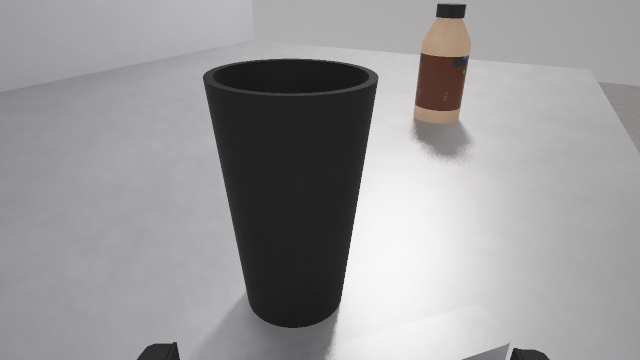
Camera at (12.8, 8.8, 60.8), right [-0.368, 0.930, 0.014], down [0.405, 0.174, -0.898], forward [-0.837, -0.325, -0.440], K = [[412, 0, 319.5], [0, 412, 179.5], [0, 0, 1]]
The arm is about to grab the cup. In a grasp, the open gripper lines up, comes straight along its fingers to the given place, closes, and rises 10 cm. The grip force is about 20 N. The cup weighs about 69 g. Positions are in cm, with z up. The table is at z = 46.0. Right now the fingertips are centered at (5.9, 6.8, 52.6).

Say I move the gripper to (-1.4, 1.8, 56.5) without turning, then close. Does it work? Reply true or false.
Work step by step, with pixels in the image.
Open fingertips: (181, 99) and (388, 102)
Their height above the table: 10.5 cm
Way in: clear.
The fingers overlap it by 2.5 cm from their tips.
Width at the pads: 6.3 cm
Once gripped, the pads press on it about 20° from head-on.
Weight: about 69 g
Center of mass: (293, 199)
The pads can hold that.
Answer: true

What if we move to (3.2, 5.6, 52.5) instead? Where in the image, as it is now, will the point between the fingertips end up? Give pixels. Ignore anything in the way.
(335, 277)
